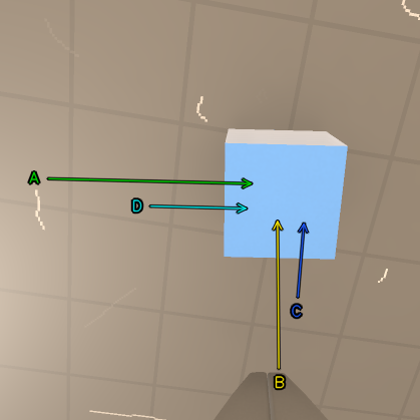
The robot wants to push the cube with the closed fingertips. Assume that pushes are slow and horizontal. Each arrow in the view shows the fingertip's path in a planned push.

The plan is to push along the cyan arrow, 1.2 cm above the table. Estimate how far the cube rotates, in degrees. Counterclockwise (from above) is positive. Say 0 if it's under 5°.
21
